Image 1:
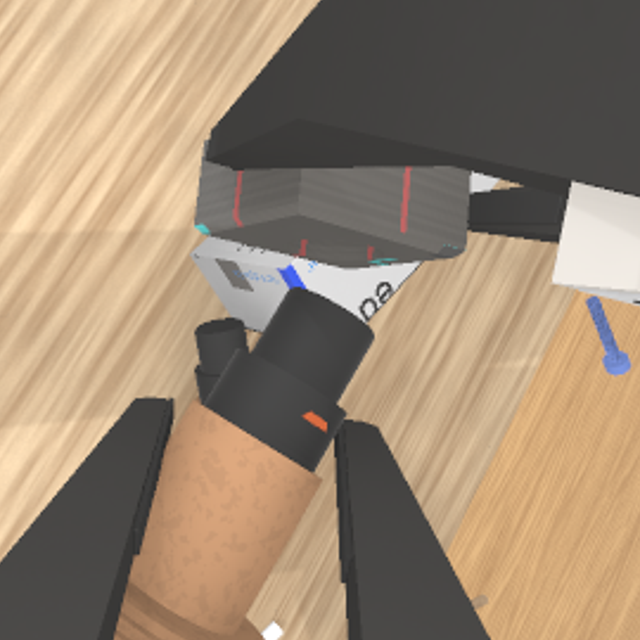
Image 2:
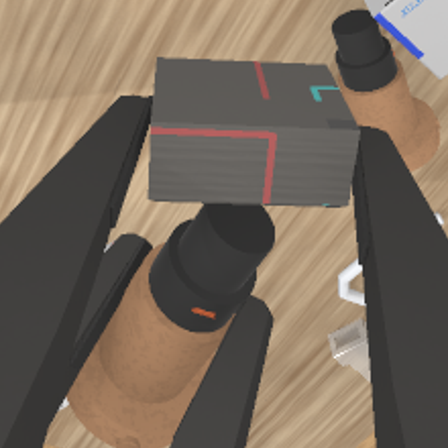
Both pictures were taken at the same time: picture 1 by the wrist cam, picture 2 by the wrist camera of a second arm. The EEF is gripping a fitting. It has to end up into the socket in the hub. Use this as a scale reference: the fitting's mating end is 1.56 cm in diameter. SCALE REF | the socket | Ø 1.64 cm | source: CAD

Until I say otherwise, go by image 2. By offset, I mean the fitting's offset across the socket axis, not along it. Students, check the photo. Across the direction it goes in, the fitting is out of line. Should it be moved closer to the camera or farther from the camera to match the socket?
Farther
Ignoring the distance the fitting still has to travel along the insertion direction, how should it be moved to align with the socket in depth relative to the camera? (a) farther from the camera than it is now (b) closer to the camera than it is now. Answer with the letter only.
a
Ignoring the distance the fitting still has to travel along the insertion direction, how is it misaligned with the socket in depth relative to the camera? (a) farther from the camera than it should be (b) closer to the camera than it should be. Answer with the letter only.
b
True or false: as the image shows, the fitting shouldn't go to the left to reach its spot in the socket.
True
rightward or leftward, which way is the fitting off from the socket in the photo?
leftward
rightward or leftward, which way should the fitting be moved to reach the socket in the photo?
rightward
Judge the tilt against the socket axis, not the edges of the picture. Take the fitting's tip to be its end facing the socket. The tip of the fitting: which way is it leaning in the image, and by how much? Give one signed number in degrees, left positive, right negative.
-22.9°
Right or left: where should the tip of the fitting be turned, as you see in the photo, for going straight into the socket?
left
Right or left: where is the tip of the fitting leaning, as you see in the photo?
right
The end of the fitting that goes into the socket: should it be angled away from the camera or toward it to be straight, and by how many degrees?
Away from the camera, 10.4°
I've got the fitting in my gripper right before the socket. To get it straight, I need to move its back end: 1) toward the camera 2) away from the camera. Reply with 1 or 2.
1
